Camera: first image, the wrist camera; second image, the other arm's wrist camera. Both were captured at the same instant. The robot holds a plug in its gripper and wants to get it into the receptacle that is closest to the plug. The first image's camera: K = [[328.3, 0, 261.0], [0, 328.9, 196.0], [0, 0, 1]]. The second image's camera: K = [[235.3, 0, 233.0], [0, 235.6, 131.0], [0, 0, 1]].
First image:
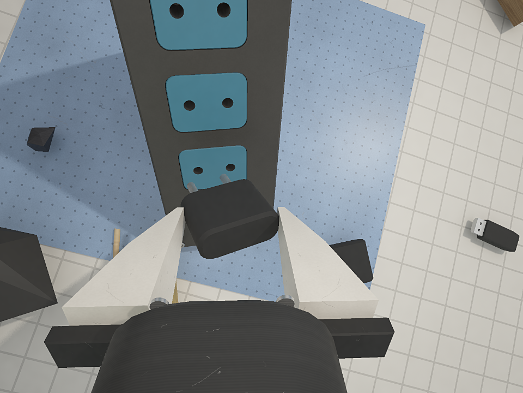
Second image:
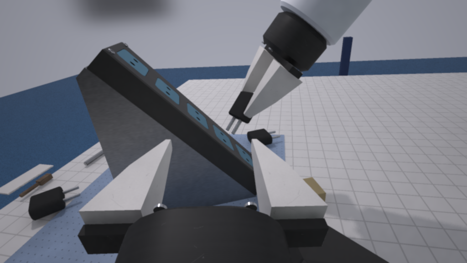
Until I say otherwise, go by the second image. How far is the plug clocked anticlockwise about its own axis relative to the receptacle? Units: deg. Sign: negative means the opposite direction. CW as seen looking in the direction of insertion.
0
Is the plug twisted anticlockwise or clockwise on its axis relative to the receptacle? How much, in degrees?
0 degrees
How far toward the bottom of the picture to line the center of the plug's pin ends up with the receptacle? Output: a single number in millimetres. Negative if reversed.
-1.0
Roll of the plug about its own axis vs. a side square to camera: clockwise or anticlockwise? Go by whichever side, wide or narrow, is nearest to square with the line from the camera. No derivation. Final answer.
anticlockwise
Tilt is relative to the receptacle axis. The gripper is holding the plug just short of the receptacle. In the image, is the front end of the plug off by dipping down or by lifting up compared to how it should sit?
down
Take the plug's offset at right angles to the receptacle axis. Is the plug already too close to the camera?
Yes
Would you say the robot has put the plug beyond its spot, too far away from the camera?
No
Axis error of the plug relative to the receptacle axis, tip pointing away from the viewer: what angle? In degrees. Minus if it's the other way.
-9
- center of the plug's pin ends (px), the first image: (207, 180)
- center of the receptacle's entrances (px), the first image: (214, 169)
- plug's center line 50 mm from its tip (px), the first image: (240, 235)
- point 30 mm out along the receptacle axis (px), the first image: (219, 205)
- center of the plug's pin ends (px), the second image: (229, 132)
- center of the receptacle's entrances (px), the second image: (223, 137)
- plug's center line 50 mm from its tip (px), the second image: (251, 96)
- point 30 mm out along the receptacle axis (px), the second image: (240, 120)
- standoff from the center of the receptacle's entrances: 11.0 mm
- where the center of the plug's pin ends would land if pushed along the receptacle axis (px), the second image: (223, 138)
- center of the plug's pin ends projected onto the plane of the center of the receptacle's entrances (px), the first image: (205, 168)
